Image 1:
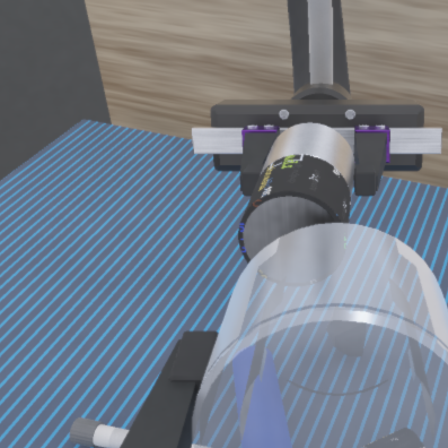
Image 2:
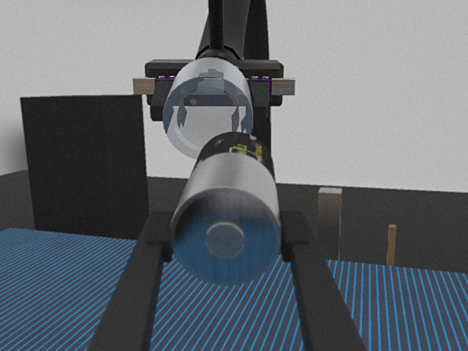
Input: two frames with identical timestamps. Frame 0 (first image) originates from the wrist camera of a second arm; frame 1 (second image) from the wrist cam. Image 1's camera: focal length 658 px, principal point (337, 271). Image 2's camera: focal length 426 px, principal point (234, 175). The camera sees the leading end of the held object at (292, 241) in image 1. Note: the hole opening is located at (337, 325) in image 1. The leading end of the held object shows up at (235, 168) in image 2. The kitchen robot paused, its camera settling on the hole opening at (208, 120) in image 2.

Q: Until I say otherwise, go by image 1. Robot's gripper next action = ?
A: Swing the held object's rear end 3° to the left and 8° away from the viewer, pivoting on its tip. Move the held object 13.6 mm to the right and 1.9 mm toward the viewer. Then guide it straight in.
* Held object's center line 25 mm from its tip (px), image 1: (301, 205)
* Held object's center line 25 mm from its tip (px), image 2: (231, 191)
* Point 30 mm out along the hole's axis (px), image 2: (205, 143)
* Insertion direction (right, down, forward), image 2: [-0.01, -0.48, 0.88]
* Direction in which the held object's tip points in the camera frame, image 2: [0.05, -0.35, 0.93]
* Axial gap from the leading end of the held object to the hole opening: 54.5 mm
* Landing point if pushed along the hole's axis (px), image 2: (233, 122)
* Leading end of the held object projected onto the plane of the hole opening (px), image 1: (276, 327)
